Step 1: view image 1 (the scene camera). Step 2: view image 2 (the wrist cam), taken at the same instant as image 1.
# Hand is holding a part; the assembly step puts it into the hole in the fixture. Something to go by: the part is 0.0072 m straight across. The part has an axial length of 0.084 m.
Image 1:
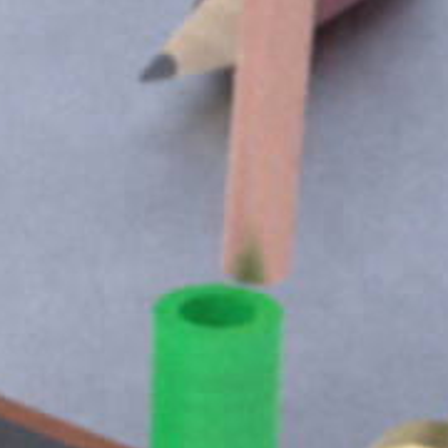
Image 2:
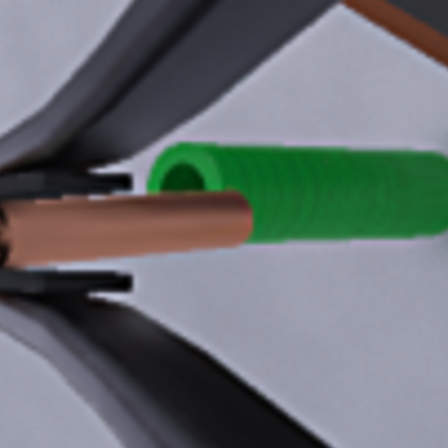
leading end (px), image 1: (254, 274)
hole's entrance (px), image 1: (217, 311)
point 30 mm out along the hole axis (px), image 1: (227, 27)
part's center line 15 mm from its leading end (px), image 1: (265, 141)
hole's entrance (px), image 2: (182, 194)
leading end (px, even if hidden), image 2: (234, 218)
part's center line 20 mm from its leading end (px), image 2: (112, 227)
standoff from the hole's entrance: 0.3 mm
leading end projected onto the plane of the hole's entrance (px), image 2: (236, 218)
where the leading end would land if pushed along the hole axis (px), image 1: (254, 277)
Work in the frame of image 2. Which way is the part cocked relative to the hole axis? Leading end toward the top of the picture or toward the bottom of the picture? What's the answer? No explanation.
up
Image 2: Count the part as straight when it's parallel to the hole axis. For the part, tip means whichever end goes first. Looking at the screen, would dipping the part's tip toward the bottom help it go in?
Yes
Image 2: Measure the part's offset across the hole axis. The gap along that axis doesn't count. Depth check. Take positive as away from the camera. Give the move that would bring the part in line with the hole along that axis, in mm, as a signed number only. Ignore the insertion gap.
+9.0
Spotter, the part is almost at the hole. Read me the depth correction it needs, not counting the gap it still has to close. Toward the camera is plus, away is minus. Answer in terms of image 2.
-9.0 mm
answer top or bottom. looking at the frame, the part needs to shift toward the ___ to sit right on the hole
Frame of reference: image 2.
top
